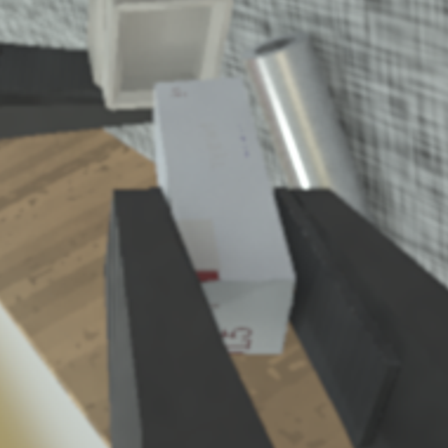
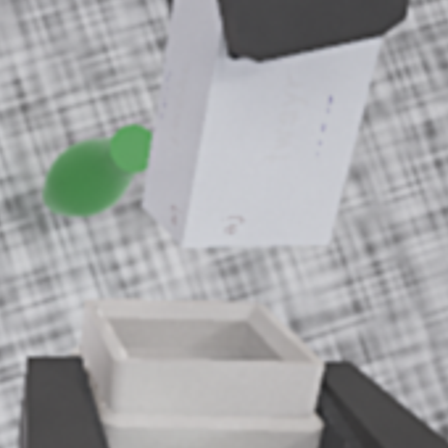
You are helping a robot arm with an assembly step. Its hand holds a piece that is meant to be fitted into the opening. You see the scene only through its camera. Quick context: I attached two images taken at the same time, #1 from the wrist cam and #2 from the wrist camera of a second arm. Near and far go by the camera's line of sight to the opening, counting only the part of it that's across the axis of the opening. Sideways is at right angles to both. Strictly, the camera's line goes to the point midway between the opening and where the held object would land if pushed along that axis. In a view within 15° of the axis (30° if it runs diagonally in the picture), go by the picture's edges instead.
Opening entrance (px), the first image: (166,56)
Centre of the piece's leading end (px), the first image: (195,118)
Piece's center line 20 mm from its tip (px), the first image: (209,189)
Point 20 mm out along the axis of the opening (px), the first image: (185,116)
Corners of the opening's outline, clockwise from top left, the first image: (128,16), (215,10), (201,93), (121,97)
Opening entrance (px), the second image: (194,329)
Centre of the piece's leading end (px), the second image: (230,224)
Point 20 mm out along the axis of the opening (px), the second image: (213,206)
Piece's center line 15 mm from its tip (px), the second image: (249,129)
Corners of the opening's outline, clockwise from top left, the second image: (107,306), (248,309), (294,356), (134,353)
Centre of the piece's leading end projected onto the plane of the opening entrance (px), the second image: (214,321)
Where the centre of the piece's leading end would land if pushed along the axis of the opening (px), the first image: (179,70)
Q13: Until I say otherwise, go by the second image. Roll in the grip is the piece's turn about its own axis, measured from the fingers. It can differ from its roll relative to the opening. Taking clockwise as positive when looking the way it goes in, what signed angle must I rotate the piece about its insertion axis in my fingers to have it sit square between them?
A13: 10°
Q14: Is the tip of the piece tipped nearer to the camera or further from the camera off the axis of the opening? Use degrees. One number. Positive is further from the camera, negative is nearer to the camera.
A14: 5
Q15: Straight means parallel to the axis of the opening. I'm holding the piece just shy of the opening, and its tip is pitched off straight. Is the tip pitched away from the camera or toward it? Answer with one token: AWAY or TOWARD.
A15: AWAY
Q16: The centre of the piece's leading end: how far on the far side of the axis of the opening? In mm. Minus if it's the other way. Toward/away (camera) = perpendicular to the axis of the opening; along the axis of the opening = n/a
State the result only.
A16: 4.8
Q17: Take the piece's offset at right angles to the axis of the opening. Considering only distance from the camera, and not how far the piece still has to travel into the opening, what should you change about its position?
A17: Move it closer to the camera
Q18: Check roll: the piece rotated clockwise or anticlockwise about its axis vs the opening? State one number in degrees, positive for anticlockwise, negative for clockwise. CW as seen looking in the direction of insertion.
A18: 6
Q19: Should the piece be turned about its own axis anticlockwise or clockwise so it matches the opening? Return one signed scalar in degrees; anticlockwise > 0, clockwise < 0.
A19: -6
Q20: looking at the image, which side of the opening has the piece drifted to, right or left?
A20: right
